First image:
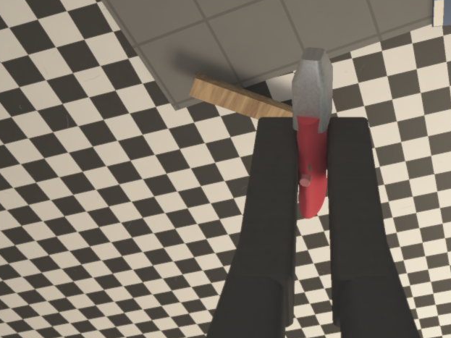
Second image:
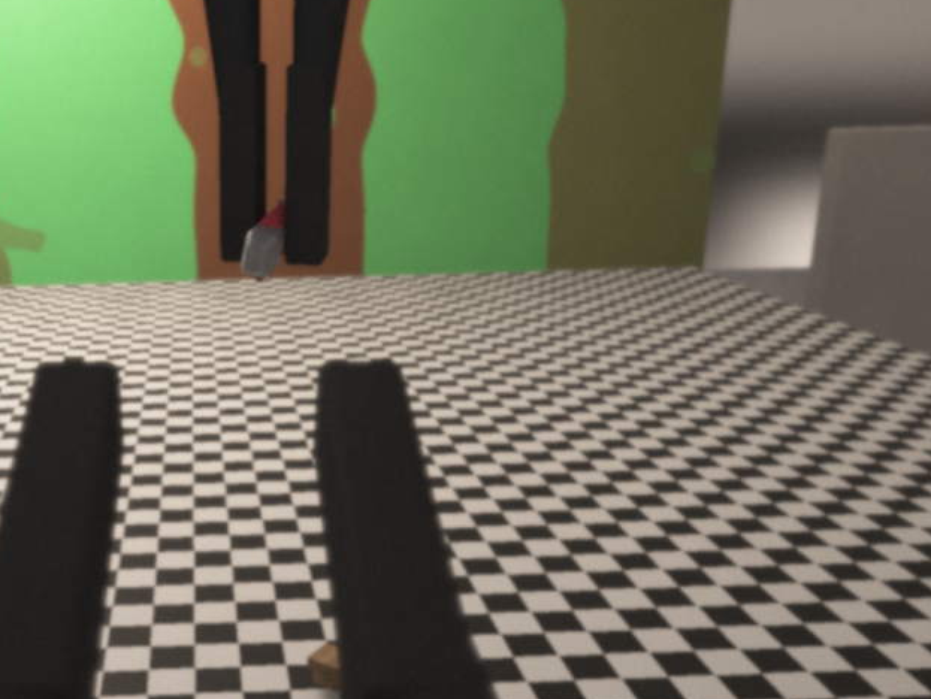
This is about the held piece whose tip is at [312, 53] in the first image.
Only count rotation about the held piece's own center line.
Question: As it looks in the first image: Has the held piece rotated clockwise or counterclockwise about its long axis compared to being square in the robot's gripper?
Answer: Clockwise
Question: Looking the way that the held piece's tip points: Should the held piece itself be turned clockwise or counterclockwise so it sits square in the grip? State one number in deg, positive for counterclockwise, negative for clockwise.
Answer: -11
